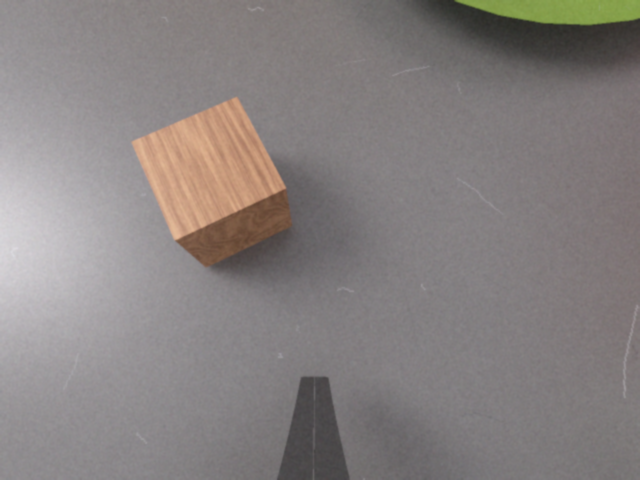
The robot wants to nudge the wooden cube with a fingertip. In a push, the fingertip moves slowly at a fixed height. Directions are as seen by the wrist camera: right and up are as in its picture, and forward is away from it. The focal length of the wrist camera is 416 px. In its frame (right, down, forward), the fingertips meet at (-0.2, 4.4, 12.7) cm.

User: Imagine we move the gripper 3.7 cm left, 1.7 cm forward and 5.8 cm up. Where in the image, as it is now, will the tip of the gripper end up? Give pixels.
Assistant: (209, 198)

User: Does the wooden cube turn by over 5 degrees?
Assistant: Yes
